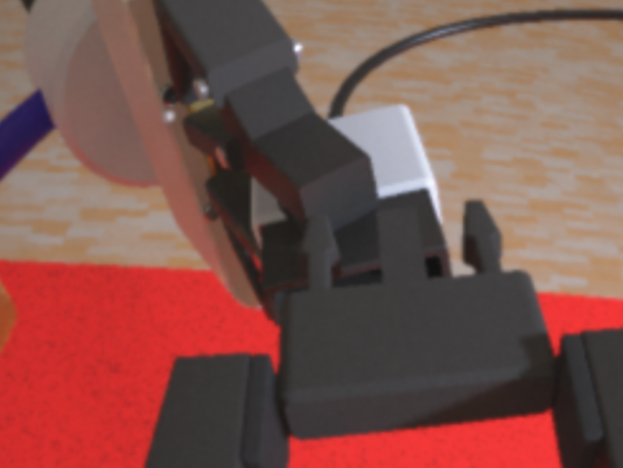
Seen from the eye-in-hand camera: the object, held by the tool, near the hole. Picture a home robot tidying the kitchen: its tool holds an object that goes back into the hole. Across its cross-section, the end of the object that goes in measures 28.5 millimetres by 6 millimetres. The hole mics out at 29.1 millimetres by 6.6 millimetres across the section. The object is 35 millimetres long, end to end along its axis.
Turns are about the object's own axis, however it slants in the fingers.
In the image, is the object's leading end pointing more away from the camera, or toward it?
away
